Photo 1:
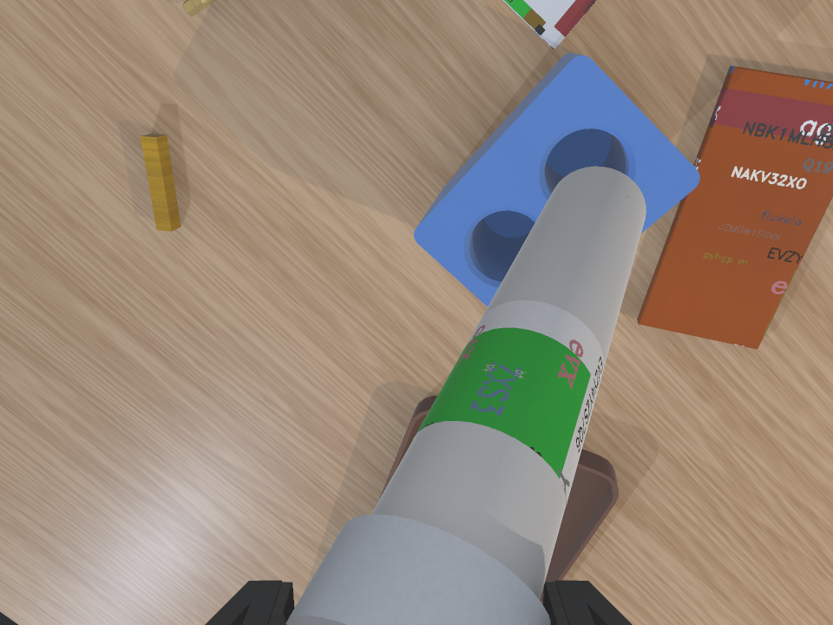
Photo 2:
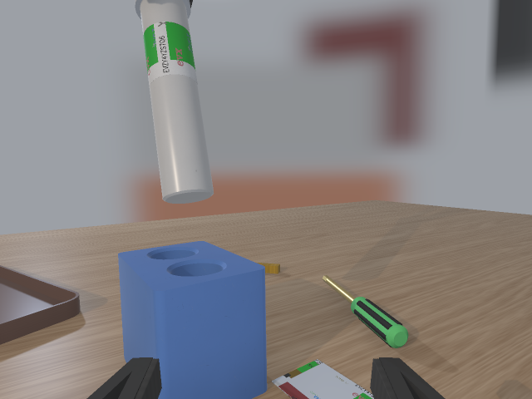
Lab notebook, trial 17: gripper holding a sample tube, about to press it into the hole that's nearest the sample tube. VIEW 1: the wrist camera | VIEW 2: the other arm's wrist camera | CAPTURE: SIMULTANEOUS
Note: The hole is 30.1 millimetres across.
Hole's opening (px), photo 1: (586, 172)
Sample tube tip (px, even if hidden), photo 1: (596, 209)
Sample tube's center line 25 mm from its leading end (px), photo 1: (579, 251)
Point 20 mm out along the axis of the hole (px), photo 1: (591, 184)
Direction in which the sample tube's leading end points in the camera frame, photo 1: [0.41, -0.59, 0.69]
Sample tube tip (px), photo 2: (188, 198)
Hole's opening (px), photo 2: (197, 267)
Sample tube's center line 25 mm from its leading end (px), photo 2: (183, 156)
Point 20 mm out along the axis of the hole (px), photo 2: (195, 232)
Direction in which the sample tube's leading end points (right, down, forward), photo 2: [0.17, 0.97, -0.19]
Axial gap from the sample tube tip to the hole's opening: 40.1 mm
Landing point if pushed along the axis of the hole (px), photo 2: (191, 266)
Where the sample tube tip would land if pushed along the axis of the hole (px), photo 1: (586, 181)

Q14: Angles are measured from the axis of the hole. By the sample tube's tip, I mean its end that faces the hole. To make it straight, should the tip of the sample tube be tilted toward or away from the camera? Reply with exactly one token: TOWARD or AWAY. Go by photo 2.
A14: AWAY

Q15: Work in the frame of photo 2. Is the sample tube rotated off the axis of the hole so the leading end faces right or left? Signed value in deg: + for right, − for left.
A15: 5

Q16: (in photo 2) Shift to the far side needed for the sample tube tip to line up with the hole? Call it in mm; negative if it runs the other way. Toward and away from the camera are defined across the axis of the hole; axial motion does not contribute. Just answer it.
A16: -1.1
